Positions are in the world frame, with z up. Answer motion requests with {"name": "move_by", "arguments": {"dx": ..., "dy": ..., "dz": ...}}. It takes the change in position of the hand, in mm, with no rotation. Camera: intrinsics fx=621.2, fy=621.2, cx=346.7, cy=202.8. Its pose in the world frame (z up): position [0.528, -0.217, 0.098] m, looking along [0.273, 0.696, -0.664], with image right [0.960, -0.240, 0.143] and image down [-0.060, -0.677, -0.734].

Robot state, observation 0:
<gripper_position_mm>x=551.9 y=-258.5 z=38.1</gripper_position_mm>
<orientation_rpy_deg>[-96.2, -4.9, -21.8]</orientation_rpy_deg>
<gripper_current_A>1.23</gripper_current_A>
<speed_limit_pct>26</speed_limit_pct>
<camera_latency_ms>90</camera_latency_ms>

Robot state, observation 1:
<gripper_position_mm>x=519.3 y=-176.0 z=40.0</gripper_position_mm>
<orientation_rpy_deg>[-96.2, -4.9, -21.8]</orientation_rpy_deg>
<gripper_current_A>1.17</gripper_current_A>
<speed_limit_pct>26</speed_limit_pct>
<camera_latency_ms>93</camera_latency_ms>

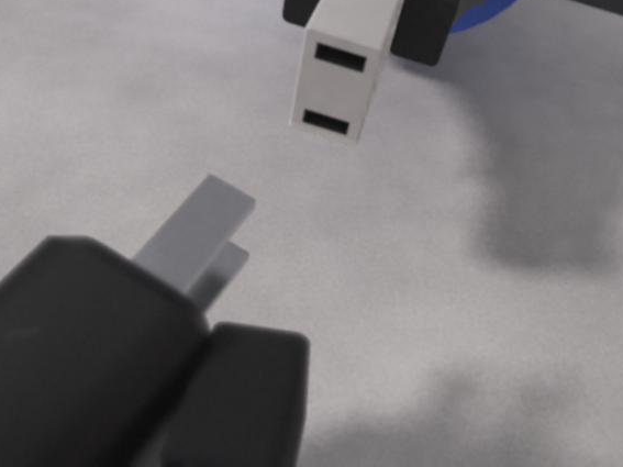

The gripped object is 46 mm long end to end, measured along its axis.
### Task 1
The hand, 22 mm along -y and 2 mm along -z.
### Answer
{"name": "move_by", "arguments": {"dx": 0.0, "dy": -22.0, "dz": -2.0}}
